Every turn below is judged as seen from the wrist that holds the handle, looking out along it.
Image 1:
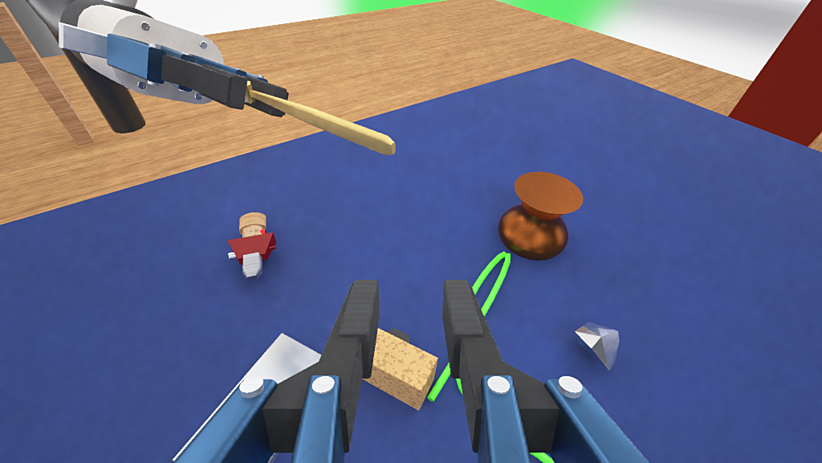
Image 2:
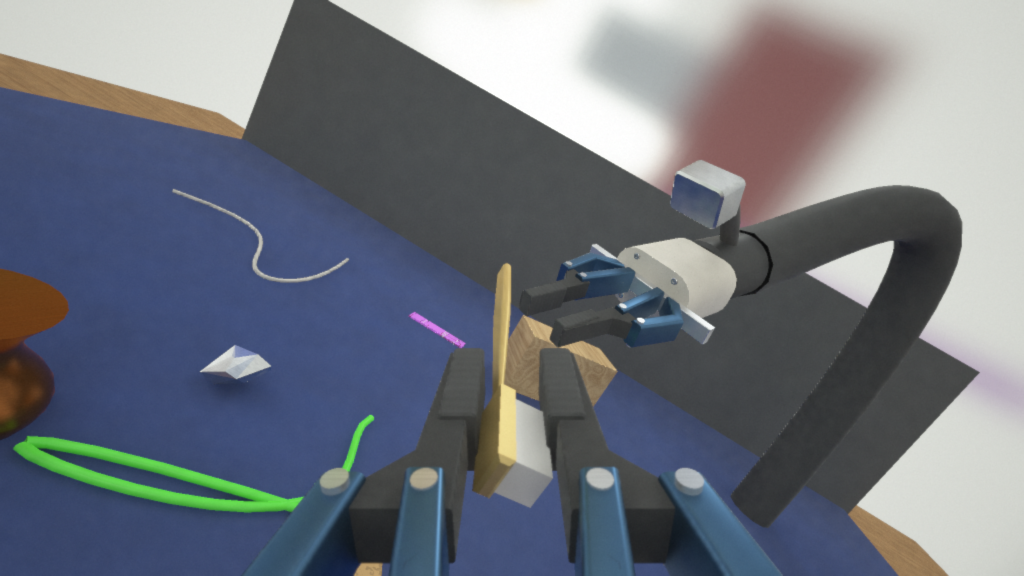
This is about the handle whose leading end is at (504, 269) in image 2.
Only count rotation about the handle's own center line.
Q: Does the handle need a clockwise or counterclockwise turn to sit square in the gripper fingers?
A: Counterclockwise
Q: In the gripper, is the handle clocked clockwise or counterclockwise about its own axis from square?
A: Clockwise
